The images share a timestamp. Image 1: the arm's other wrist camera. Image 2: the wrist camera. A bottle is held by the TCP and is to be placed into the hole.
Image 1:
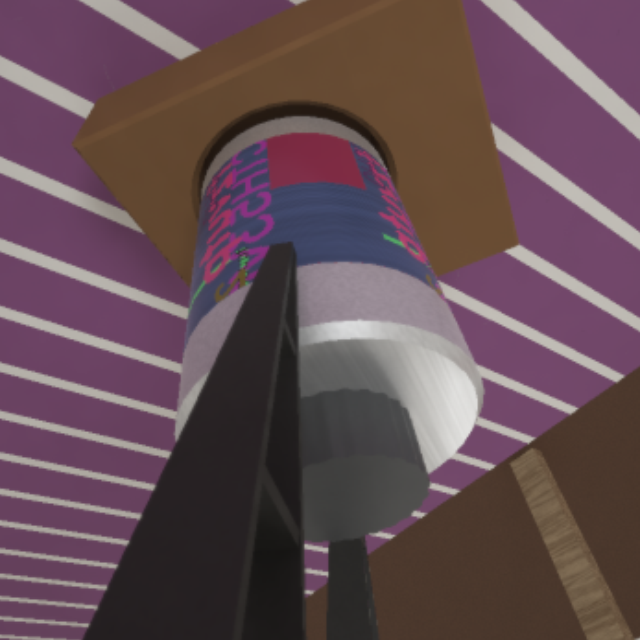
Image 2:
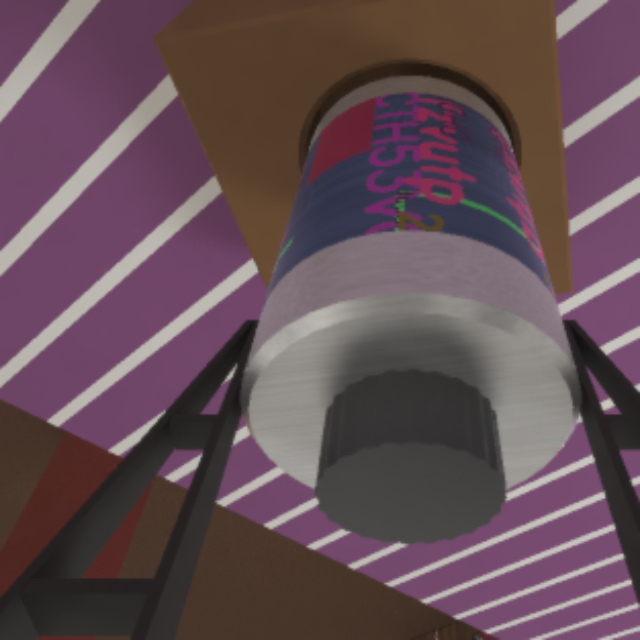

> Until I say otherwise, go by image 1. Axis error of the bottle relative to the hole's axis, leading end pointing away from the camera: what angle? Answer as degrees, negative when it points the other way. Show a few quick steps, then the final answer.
If it were straight, the bottle would be seen about 35° from end-on
It's seen about 35° from end-on
Its rear end leans 35 - 35 = 0°
Final answer: 0

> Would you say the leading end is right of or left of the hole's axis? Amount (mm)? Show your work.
Leading end at [296, 198], hole at [296, 196]
Gap along the axis ≈ 1.5 mm
Pushed straight in, it lands at [296, 196]
Its miss has a component of 0.3 px left
Scale that way ≈ 3.05 px/mm
Offset = 0.3 / 3.05 = 0.1 mm
Final answer: 0.1 mm left
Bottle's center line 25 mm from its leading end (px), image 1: [304, 248]
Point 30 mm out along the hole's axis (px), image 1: [306, 256]
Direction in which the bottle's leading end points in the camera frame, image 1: [-0.12, -0.56, 0.82]
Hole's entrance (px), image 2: [410, 162]
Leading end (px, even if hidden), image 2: [410, 164]
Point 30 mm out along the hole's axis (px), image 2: [410, 226]
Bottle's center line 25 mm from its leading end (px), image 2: [410, 217]
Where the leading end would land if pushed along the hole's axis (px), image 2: [410, 162]
